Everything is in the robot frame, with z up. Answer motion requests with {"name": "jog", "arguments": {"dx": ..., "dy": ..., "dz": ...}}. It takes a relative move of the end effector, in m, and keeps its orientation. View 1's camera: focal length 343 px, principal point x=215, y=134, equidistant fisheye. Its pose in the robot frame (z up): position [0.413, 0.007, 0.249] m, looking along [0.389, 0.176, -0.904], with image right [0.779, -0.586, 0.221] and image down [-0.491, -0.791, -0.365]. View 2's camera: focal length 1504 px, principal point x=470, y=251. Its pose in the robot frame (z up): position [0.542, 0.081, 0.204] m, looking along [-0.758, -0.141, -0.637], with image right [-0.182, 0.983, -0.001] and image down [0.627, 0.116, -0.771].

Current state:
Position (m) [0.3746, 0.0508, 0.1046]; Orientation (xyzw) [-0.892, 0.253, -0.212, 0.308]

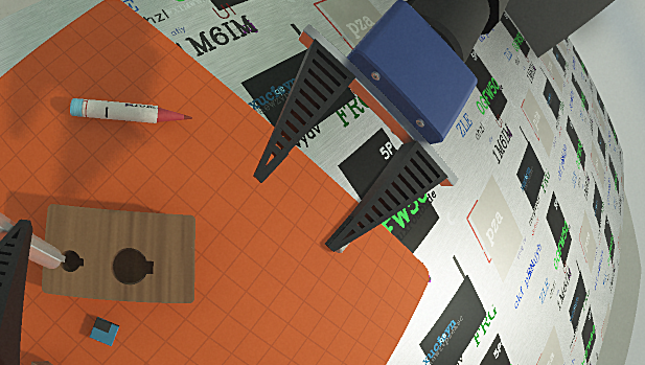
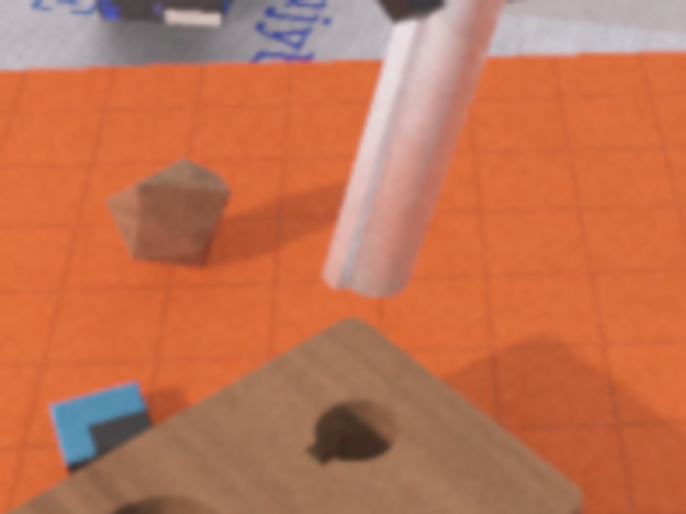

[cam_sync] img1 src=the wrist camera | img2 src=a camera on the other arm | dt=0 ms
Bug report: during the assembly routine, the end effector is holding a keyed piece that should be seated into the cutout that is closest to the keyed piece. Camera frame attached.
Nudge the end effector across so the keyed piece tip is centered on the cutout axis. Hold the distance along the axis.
{"name": "jog", "arguments": {"dx": 0.0028, "dy": -0.0028, "dz": 0.0000}}
